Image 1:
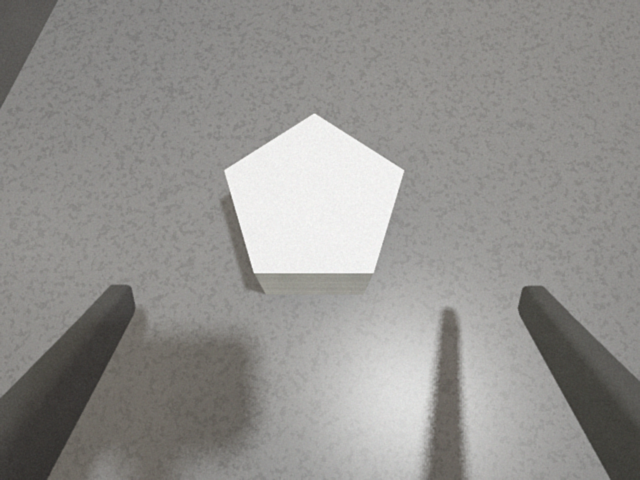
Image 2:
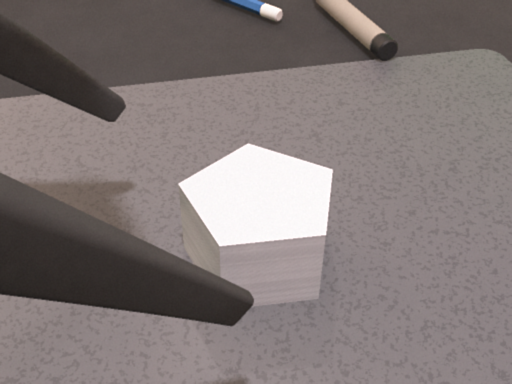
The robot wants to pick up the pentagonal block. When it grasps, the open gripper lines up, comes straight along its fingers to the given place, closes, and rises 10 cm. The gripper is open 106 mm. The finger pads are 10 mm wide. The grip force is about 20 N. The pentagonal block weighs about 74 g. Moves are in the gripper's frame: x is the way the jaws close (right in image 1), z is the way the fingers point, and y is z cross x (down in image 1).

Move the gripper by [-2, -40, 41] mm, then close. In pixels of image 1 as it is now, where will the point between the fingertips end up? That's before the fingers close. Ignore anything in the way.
[319, 117]

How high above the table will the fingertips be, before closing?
50 mm

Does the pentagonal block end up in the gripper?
No.
